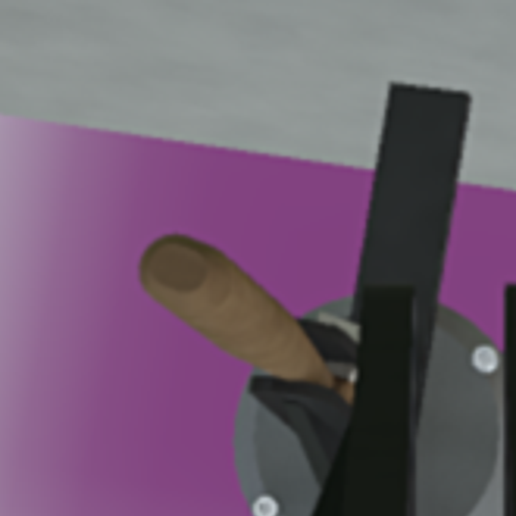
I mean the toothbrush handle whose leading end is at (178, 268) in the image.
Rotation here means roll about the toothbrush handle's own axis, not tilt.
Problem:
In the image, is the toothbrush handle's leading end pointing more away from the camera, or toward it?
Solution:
Toward
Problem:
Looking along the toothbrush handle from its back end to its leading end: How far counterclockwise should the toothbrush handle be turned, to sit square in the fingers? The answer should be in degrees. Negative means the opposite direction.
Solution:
-13
